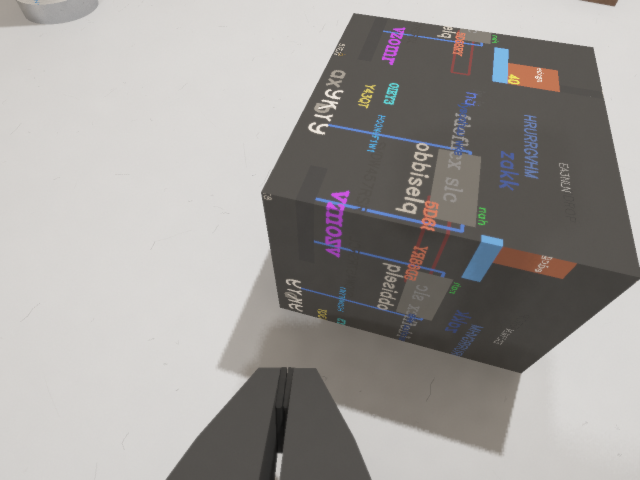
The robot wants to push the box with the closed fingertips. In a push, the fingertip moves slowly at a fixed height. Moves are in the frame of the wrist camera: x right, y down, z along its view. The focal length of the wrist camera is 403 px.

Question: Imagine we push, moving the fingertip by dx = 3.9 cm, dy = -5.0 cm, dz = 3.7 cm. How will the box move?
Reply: It slides along with almost no turn.

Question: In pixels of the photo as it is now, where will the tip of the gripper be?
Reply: [399, 219]

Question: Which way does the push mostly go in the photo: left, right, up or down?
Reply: up

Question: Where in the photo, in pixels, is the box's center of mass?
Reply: [431, 181]

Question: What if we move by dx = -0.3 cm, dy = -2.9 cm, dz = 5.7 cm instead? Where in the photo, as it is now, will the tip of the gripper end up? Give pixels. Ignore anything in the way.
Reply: [292, 271]
